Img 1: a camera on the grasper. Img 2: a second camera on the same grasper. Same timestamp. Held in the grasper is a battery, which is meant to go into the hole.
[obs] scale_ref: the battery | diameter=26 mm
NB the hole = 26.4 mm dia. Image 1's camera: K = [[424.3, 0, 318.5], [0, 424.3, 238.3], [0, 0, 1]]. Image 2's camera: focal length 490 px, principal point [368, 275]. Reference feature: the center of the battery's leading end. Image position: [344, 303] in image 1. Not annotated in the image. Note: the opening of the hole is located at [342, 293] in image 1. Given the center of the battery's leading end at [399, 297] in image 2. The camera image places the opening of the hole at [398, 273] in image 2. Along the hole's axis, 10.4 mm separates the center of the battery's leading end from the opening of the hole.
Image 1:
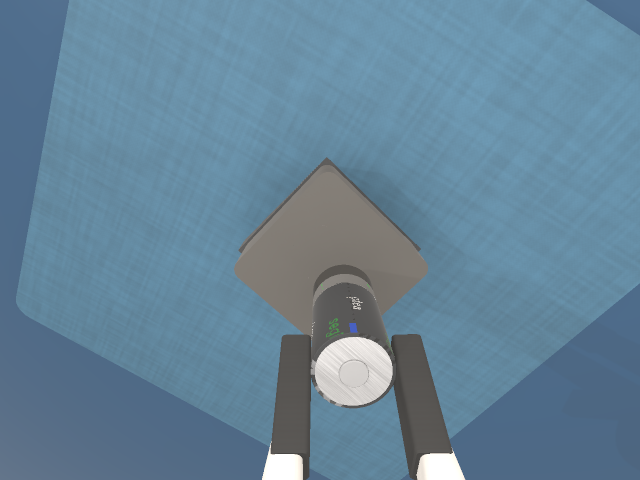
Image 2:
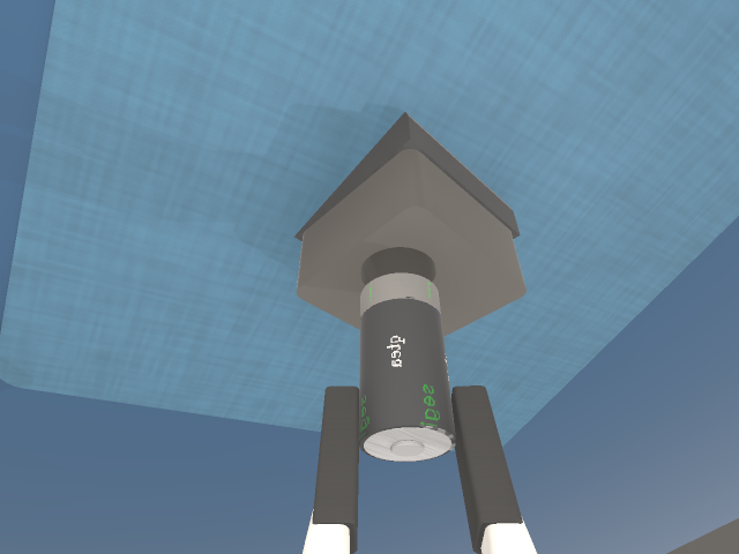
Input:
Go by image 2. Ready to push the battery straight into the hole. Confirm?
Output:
Yes. It's lined up and straight, so push it straight in.
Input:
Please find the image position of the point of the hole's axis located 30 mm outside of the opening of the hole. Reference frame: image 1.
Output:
[347, 325]
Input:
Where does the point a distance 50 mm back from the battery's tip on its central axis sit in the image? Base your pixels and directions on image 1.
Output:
[353, 372]
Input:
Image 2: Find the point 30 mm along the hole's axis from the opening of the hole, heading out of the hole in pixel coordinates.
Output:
[402, 347]
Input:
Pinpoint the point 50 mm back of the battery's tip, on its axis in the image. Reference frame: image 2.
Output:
[407, 445]
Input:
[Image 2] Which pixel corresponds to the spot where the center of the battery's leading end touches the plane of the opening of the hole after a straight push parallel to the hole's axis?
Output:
[398, 273]
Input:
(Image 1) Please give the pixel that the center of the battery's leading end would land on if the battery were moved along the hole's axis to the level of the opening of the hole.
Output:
[342, 293]
